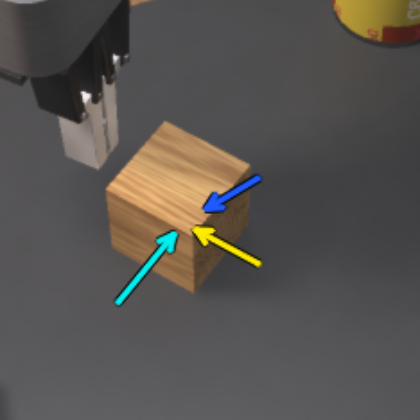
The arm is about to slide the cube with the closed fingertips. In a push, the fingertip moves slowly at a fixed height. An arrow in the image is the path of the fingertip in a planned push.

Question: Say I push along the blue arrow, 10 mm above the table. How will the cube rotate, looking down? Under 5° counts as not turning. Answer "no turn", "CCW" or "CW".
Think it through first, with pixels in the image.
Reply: The push goes from [258, 178] to [206, 208].
In the image, it goes mostly left.
The center of mass is at [179, 207]. Projected to the push's height, it's at [180, 226].
The push's line passes through the center of mass.
Pushing left, through the center of mass, slides it with almost no turn.
Answer: no turn
